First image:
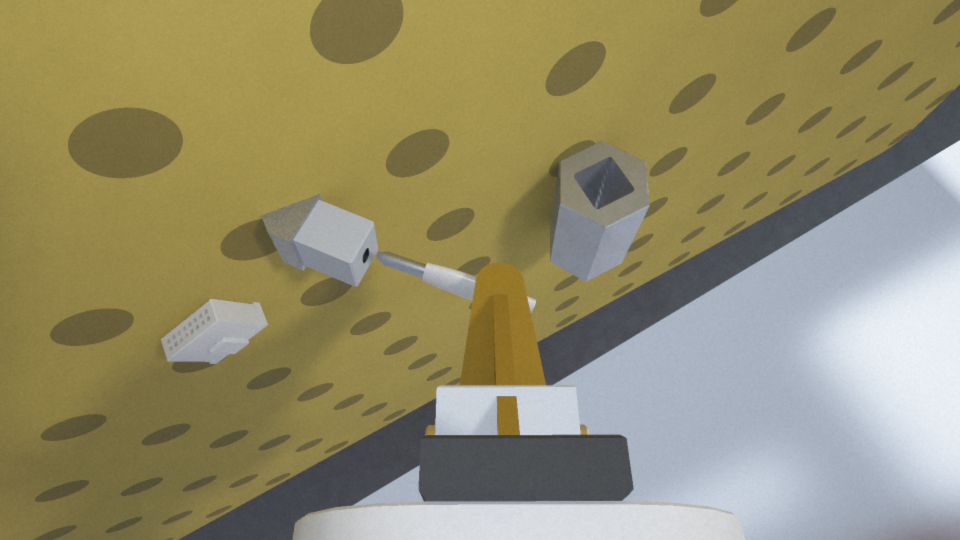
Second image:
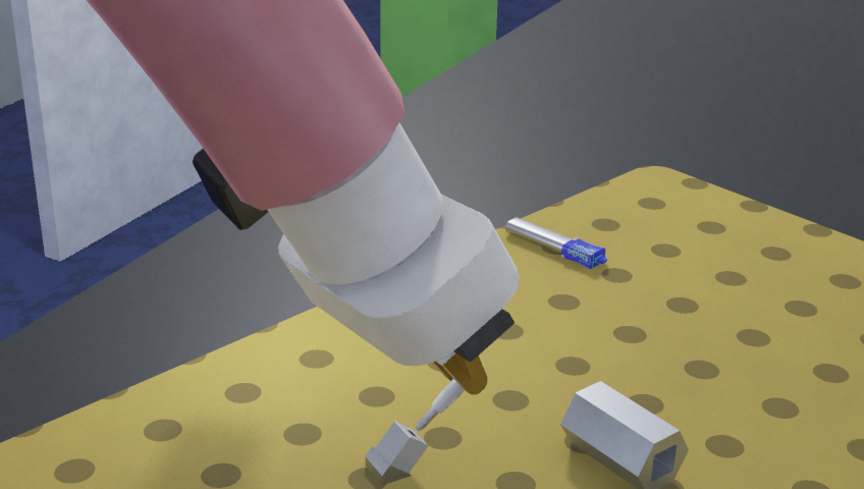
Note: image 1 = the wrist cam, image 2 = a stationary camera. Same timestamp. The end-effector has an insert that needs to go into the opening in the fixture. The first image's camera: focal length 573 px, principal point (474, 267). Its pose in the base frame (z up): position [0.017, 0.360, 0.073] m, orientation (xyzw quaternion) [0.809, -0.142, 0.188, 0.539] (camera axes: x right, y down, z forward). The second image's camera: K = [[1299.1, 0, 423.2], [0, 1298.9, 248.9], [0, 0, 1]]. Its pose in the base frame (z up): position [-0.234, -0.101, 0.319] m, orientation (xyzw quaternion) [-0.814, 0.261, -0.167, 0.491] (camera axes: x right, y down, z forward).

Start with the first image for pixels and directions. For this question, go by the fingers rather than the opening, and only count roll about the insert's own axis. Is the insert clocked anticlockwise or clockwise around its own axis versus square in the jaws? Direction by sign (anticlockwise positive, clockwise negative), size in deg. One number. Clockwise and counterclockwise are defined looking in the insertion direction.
+1
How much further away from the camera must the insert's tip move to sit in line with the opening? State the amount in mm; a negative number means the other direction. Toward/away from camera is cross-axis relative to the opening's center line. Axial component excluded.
0
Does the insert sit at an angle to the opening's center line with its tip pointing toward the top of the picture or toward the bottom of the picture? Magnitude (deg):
Down, 3 degrees
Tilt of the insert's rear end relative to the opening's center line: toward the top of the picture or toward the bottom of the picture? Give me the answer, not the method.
Up
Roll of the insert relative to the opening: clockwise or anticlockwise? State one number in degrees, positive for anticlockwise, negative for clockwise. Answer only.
-4
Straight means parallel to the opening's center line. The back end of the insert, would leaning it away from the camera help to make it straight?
No
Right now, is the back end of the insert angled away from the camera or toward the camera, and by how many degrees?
Away from the camera, 7 degrees
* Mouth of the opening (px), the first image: (365, 255)
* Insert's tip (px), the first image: (377, 255)
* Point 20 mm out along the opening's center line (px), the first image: (447, 289)
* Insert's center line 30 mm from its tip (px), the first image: (503, 298)
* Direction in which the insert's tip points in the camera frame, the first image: [-0.95, -0.33, -0.02]
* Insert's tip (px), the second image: (416, 429)
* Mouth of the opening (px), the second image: (411, 433)
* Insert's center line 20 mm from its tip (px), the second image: (451, 393)
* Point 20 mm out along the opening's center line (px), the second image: (440, 392)
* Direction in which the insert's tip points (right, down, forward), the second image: [-0.68, 0.73, 0.07]
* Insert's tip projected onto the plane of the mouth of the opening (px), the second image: (413, 434)
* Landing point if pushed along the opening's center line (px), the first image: (368, 251)
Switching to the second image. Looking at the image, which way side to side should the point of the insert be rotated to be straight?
Right
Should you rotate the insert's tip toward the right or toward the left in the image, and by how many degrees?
Toward the right, 8°
